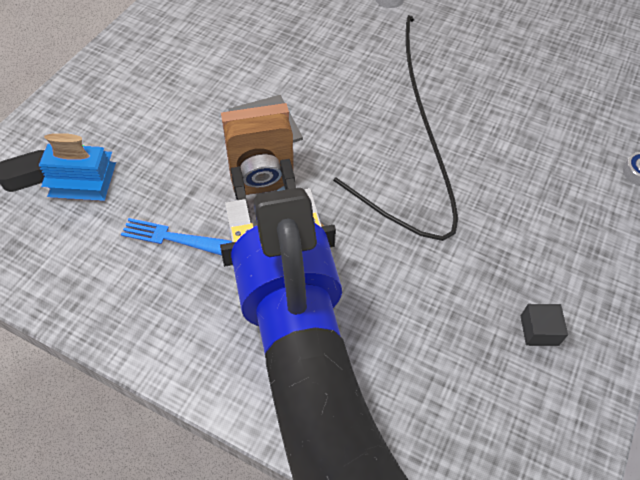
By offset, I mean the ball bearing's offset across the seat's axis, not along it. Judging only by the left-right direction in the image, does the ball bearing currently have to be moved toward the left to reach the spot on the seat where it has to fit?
Yes
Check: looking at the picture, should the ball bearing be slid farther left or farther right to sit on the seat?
Farther left
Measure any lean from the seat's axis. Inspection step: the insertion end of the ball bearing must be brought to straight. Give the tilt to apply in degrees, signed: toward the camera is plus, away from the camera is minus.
-9°
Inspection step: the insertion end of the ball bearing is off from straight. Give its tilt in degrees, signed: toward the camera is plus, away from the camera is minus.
9°
